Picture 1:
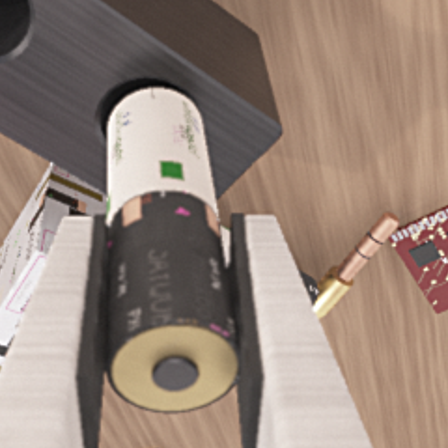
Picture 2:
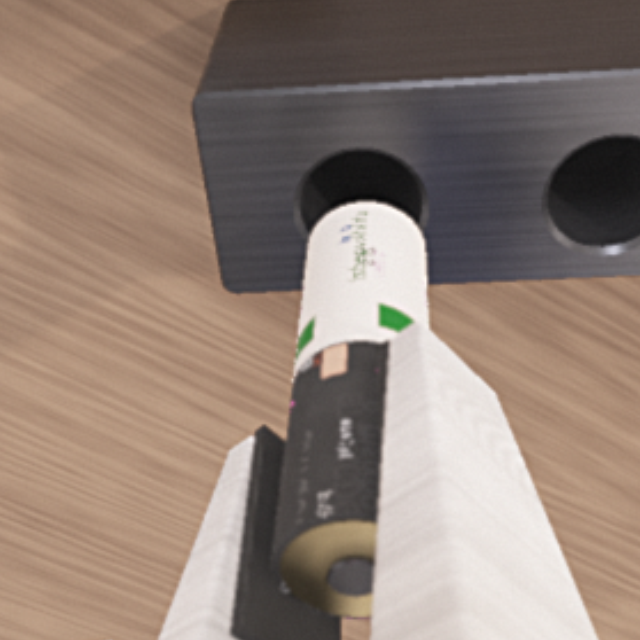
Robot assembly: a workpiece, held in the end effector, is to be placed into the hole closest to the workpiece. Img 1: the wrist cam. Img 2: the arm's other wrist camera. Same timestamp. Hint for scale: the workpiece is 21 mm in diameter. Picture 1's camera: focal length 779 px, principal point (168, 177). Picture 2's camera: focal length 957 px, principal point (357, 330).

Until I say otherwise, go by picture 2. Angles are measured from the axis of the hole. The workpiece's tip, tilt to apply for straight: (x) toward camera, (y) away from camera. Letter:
y
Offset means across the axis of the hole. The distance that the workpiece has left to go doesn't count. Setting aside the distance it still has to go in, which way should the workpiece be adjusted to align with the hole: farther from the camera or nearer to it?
Nearer
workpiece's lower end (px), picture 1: (155, 128)
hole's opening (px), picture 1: (147, 123)
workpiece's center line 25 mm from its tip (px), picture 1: (160, 194)
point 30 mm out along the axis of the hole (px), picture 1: (147, 200)
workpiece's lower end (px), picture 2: (366, 251)
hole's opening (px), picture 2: (361, 209)
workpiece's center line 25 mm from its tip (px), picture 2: (363, 339)
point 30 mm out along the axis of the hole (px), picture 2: (360, 303)
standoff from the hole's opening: 8.3 mm
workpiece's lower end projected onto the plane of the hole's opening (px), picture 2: (366, 227)
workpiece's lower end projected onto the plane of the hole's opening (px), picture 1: (155, 109)
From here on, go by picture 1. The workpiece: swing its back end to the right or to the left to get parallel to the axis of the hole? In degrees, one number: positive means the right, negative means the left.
-2
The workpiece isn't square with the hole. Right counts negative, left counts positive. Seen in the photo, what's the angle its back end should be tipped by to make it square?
2°
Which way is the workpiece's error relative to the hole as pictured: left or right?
Right
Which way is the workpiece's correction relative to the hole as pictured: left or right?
Left
